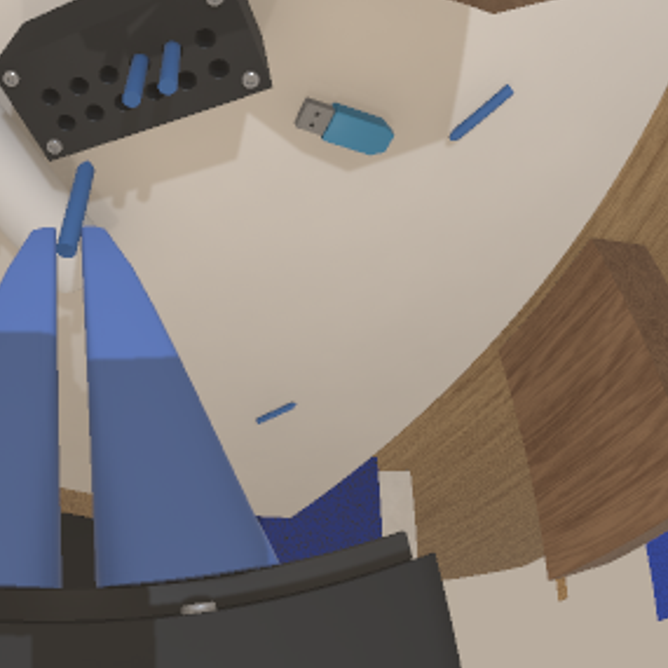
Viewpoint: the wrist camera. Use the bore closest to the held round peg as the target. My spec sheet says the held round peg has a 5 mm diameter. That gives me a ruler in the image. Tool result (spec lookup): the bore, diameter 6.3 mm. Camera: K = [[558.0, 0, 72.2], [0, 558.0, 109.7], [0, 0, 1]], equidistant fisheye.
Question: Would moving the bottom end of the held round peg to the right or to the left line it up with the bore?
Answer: left

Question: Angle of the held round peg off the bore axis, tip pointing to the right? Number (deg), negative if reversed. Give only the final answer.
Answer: -2.2

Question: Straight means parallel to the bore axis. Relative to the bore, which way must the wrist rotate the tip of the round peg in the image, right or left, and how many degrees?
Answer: Right, 2.2 degrees
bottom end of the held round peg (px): (87,163)
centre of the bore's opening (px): (94,113)
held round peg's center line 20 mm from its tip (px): (75,211)
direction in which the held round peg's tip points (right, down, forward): [0.17, -0.54, 0.83]
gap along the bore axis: 28.0 mm
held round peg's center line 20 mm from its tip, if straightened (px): (72,210)
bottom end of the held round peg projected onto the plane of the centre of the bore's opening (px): (103,110)
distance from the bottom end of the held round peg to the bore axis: 3.3 mm
